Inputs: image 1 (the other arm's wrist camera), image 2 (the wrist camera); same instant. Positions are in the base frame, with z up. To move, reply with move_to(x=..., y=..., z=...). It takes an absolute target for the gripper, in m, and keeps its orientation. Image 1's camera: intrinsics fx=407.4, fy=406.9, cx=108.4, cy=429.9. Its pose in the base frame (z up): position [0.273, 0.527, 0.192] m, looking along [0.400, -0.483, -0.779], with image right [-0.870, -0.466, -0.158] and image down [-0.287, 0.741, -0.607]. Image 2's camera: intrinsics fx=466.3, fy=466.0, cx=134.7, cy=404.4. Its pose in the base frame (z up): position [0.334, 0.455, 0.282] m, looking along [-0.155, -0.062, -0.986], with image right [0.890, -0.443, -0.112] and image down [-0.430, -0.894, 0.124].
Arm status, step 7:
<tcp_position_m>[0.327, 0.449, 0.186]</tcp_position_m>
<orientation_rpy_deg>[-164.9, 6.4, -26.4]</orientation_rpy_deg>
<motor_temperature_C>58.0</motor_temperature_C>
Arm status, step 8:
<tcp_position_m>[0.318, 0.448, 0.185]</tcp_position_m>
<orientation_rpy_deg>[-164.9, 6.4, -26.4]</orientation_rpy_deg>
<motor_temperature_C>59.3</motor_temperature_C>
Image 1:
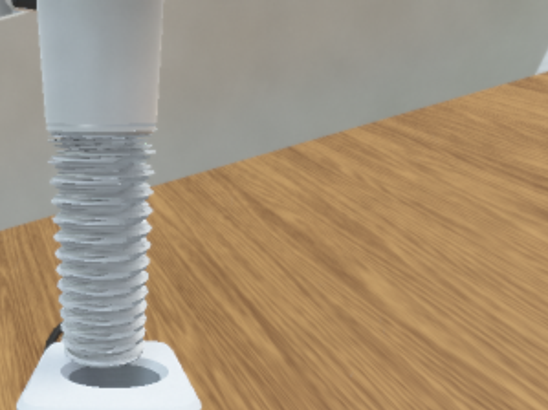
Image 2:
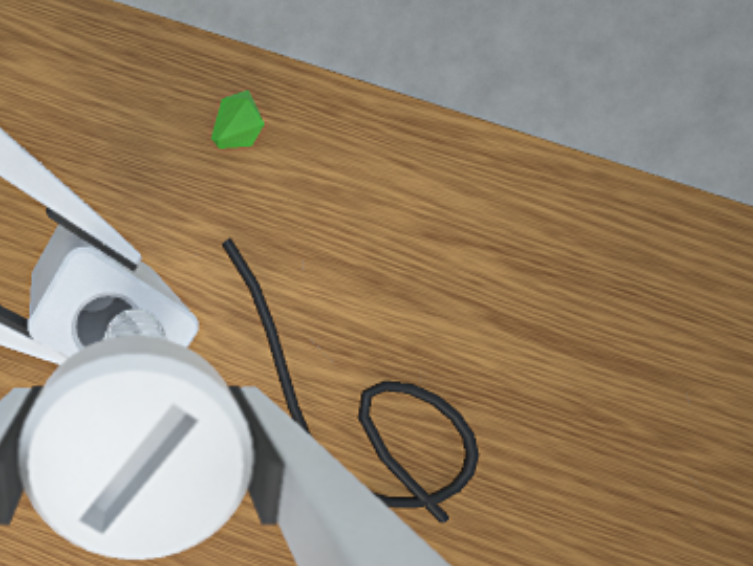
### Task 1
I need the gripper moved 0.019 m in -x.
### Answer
move_to(x=0.299, y=0.448, z=0.185)

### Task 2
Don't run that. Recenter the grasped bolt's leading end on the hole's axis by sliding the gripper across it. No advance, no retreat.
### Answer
move_to(x=0.312, y=0.454, z=0.188)

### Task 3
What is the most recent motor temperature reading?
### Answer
59.3 C
